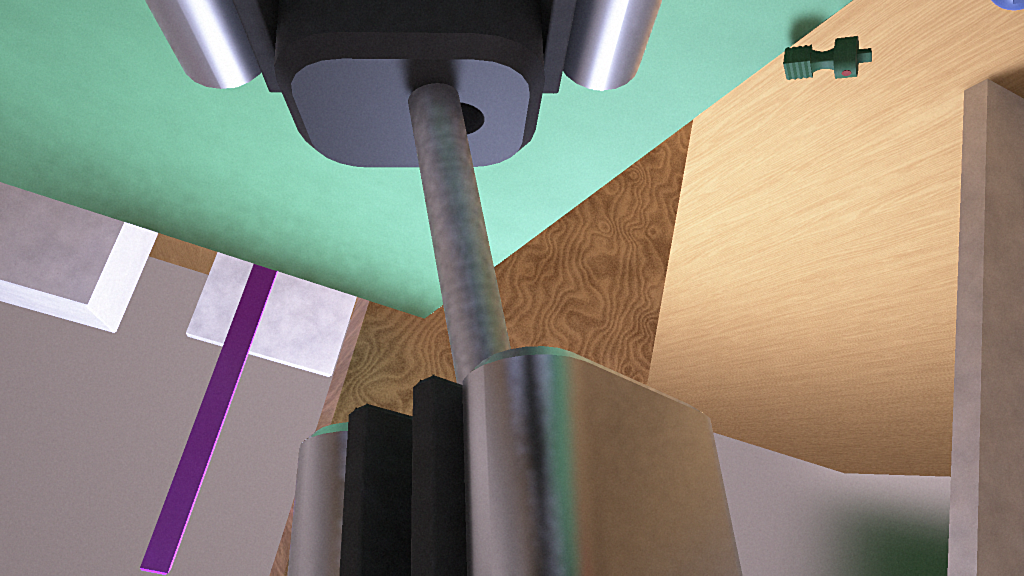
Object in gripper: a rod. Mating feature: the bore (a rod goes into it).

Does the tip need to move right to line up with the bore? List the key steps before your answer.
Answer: Tip at [433, 99], bore at [452, 119]
Gap along the axis ≈ 0.5 mm
Pushed straight in, it lands at [433, 94]
Its miss has a component of 18.6 px left
Scale that way ≈ 10.76 px/mm
Offset = 18.6 / 10.76 = 1.7 mm
Answer: Yes
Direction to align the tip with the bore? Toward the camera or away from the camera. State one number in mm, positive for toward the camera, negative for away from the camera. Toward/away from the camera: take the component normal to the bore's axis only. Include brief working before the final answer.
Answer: Tip at [433, 99], bore at [452, 119]
Gap along the axis ≈ 0.5 mm
Pushed straight in, it lands at [433, 94]
Its miss has a component of 24.9 px toward the camera
Scale that way ≈ 5.97 px/mm
Offset = 24.9 / 5.97 = 4.2 mm
Answer: -4.2
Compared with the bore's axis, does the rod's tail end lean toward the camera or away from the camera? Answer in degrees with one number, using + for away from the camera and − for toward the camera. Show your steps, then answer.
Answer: If it were straight, the rod would be seen about 57° from end-on
It's seen about 54° from end-on
Its tail end leans 57 - 54 = 3° toward the camera, so its tip points away from the camera
Answer: -3
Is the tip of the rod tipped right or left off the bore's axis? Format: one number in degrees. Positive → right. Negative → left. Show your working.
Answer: Tip at [433, 99]
20 mm back along its center line: [472, 305]
If it were straight, that would be at [435, 312]
The difference has a component of 37.6 px right
At about 12.41 px/mm, that's 37.6 / 12.41 = 3.0 mm
Its tail end leans asin(3.0 / 20) = 9° that way, so its tip points left
Answer: -9
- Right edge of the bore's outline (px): [484, 120]
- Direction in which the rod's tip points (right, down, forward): [-0.20, -0.92, 0.34]
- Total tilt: 9°
